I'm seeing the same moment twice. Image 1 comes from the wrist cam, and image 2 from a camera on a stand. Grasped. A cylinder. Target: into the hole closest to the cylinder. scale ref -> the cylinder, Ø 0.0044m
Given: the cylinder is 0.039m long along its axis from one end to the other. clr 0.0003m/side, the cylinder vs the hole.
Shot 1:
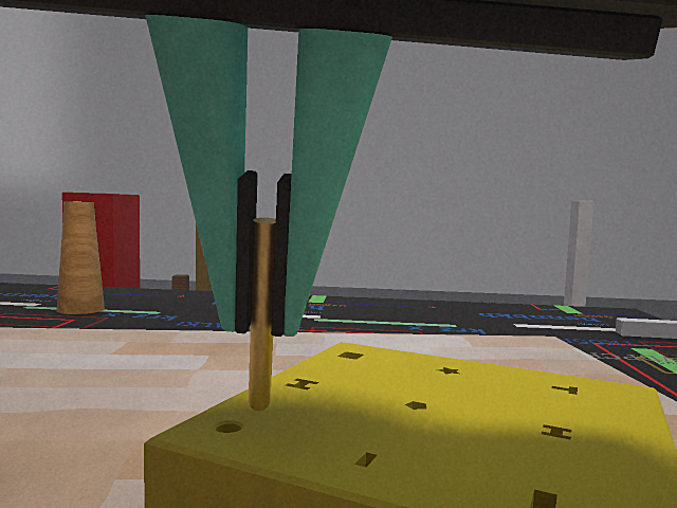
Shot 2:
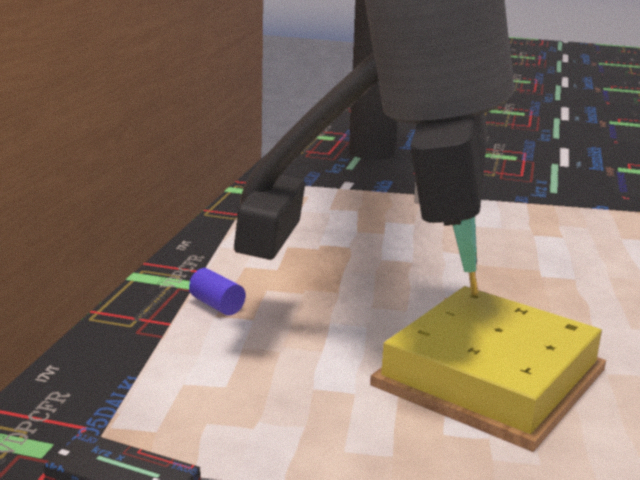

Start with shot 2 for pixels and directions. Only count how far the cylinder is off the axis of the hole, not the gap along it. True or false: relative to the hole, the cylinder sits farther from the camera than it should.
False
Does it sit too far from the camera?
No.
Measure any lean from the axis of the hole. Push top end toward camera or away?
away
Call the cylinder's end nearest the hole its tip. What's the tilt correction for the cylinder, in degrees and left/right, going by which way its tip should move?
13° left
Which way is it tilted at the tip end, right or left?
right
